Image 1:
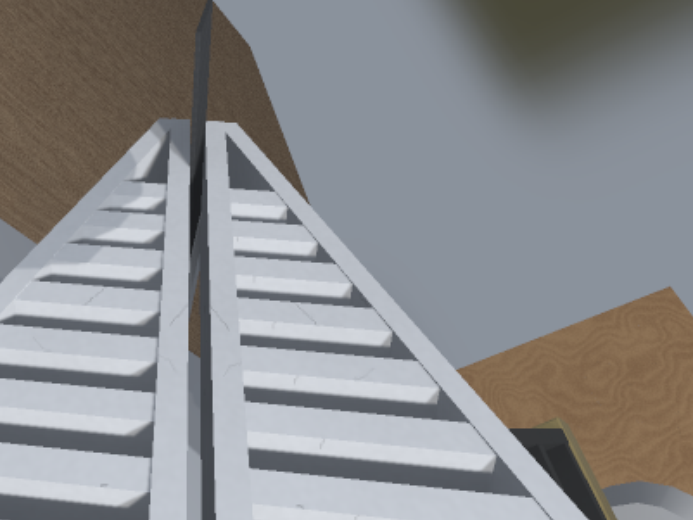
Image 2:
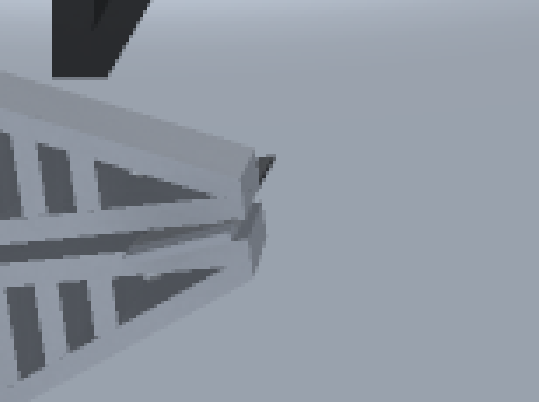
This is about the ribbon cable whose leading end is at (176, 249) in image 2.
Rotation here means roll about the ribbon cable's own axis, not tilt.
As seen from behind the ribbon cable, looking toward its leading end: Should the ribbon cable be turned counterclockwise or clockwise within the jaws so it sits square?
counterclockwise
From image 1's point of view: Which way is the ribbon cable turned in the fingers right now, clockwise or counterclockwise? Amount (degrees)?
8° clockwise
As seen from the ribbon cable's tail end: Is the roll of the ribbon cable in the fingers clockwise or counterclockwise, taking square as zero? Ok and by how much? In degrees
8° clockwise
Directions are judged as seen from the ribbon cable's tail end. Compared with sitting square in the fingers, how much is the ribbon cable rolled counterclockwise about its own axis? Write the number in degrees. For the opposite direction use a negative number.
-8
